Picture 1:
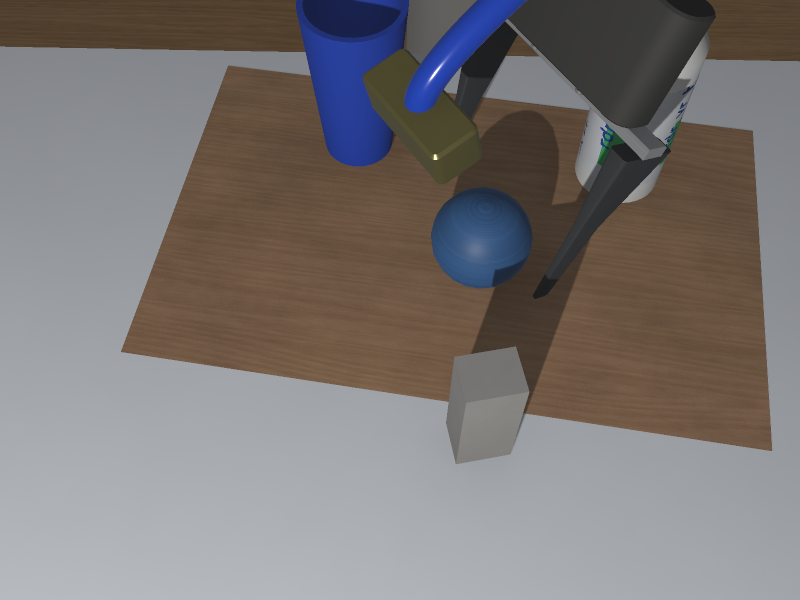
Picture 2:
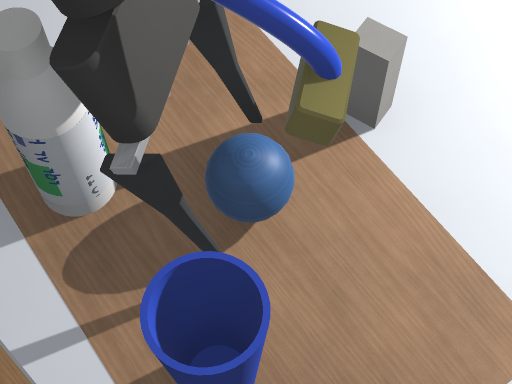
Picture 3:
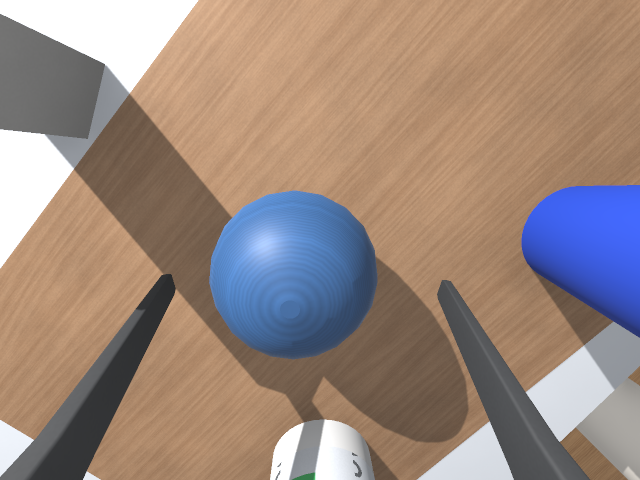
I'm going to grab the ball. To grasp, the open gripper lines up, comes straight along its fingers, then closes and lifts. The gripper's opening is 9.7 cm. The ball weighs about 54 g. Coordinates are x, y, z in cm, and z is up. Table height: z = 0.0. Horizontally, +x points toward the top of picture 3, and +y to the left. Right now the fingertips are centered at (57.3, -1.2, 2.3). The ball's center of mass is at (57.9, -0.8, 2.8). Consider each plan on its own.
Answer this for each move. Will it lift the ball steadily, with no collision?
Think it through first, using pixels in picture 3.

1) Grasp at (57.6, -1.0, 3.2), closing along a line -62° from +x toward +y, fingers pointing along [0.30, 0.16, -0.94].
Open fingertips: (179, 346) and (435, 217)
Their height above the table: 3.2 cm
Way in: clear.
The fingers overlap it by 2.3 cm from their tips.
Width at the pads: 5.3 cm
Once gripped, the pads press on it about 10° from head-on.
Weight: about 54 g
Center of mass: (295, 272)
The pads can hold that.
Answer: Yes.

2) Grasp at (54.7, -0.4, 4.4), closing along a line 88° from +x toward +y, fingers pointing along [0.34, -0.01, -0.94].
Open fingertips: (127, 384) and (434, 387)
Their height above the table: 4.4 cm
Way in: clear.
Between the pads: nothing. They close 0.8 cm short of it.
Answer: No.
